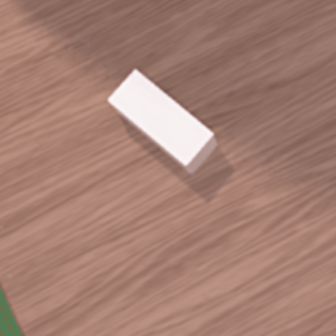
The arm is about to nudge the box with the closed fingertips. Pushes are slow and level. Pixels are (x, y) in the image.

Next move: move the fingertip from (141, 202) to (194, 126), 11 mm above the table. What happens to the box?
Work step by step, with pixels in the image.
In the image, it goes mostly up.
The center of mass is at (164, 123).
The push's line passes right of the center of mass.
Pushing up, right of the center of mass, turns it counterclockwise.
Answer: It slides, and turns counterclockwise by about 55° (seen from above).
